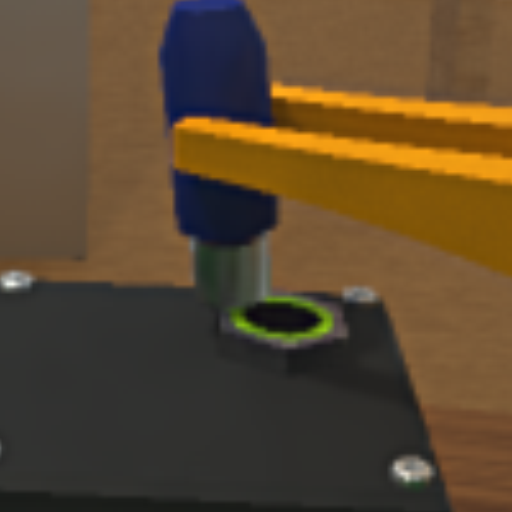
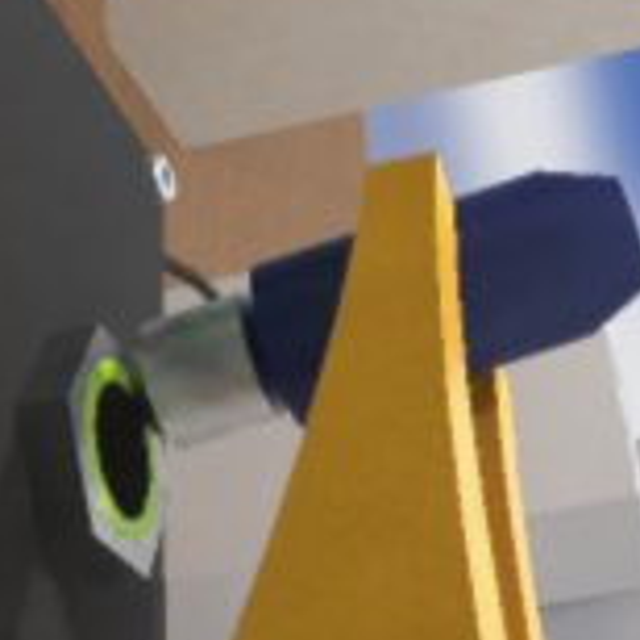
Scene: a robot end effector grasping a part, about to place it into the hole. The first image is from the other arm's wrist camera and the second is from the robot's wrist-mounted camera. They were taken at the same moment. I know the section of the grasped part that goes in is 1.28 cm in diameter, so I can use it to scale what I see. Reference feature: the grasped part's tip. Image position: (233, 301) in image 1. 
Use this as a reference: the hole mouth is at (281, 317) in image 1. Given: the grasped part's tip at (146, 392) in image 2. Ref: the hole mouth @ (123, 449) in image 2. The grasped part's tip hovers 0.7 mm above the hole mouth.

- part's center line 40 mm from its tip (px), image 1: (214, 65)
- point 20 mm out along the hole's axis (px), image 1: (290, 200)
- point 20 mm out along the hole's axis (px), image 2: (331, 408)
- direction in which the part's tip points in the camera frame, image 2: [-0.95, 0.32, 0.06]
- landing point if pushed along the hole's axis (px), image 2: (140, 393)
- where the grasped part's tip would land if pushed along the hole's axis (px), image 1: (233, 305)
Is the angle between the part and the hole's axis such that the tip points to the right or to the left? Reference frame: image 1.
right
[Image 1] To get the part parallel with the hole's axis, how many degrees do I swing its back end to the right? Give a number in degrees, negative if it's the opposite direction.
+7
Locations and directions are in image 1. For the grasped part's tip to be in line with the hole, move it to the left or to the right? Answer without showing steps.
right
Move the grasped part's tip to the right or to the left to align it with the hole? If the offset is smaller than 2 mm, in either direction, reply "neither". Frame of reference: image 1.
right
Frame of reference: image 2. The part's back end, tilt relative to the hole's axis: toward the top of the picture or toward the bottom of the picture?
up
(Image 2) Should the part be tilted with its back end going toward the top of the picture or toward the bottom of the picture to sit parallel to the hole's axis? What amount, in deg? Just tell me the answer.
down, 7 degrees
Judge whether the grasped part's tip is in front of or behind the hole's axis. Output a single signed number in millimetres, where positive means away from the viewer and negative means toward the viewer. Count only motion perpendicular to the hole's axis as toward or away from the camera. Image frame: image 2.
+7.2
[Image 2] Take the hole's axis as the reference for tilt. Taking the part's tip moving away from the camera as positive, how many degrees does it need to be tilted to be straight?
3°
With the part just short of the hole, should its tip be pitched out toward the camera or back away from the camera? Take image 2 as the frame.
Back away from the camera
